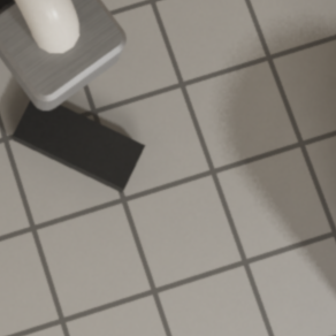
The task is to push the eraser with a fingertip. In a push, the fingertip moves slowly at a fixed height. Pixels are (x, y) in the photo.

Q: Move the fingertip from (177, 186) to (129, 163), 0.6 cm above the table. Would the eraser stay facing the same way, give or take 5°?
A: Yes
